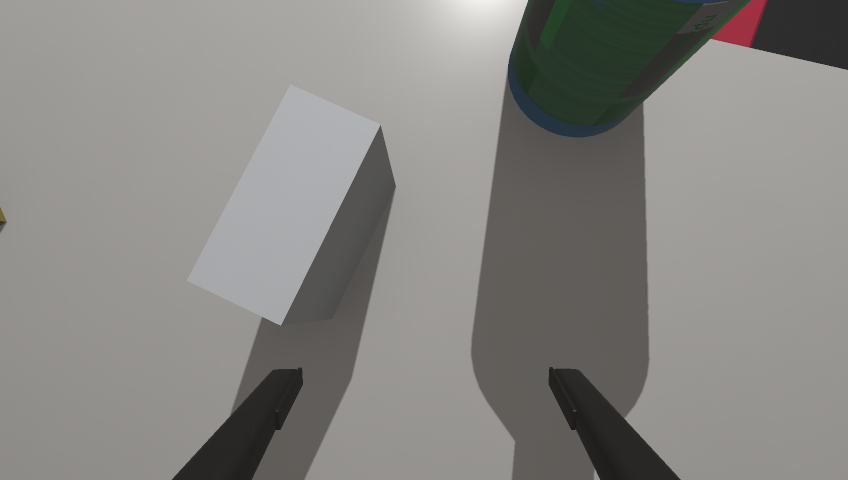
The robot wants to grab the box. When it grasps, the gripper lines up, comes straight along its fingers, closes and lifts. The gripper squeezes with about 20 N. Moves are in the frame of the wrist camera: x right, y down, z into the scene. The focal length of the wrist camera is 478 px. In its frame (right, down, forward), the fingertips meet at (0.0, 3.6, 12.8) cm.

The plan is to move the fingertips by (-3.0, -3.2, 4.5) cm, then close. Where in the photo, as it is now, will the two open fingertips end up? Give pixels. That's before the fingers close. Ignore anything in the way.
(251, 251) and (432, 251)

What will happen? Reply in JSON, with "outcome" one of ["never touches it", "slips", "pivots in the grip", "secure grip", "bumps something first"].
{"outcome": "bumps something first"}

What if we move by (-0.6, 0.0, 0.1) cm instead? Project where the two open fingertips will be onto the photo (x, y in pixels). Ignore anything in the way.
(282, 375) and (525, 375)

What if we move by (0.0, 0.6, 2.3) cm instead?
(321, 374) and (529, 374)

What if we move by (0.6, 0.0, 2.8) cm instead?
(343, 351) and (545, 351)

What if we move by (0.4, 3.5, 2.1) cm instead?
(332, 468) and (544, 468)
